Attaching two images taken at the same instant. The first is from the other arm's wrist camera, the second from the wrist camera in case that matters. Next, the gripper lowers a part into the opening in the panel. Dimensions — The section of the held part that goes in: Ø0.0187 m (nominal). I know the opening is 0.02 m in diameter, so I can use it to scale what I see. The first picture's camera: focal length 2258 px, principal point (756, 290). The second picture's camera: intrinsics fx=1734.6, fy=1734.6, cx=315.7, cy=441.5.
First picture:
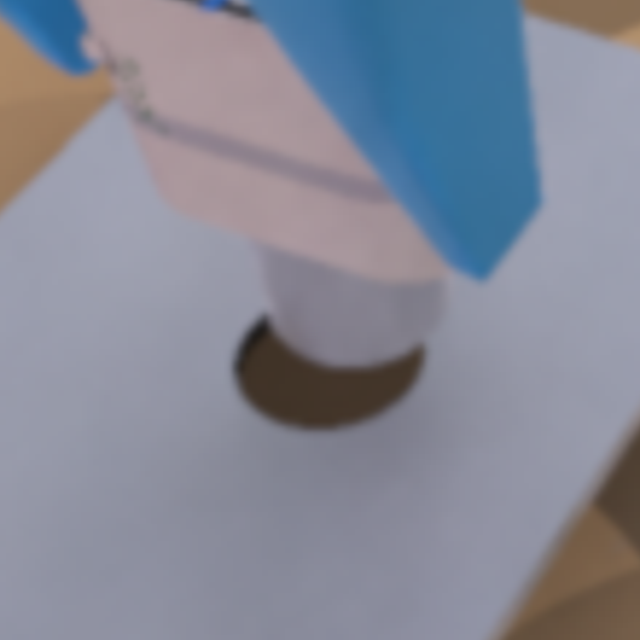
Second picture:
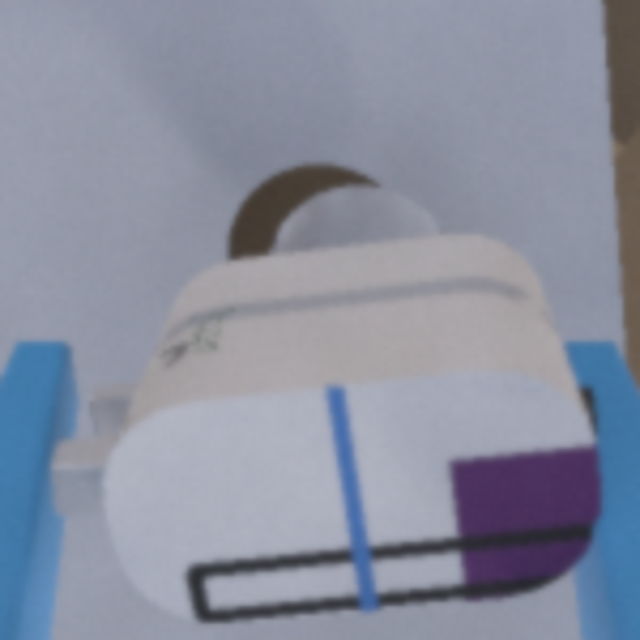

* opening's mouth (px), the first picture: (330, 356)
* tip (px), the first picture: (363, 301)
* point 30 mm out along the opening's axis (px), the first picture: (287, 148)
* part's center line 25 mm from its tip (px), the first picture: (319, 118)
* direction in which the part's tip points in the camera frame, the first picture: [0.04, 0.68, 0.73]
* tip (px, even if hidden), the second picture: (359, 266)
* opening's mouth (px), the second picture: (319, 251)
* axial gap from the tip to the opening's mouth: 9.2 mm
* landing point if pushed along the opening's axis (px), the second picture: (358, 233)
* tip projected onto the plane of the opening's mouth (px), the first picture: (374, 360)
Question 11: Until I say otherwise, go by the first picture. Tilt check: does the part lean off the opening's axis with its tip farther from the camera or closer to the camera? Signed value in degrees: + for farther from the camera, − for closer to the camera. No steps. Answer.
-1
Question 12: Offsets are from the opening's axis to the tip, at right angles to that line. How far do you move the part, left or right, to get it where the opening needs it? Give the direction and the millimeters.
4.3 mm left
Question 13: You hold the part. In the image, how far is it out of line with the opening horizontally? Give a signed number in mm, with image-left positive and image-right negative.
-4.3 mm
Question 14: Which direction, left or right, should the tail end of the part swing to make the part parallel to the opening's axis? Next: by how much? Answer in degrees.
right, 2 deg
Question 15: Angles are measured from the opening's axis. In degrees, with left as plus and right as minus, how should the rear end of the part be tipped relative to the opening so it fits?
-2°
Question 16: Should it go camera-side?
No.
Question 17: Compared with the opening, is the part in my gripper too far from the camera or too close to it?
It's too close to the camera.
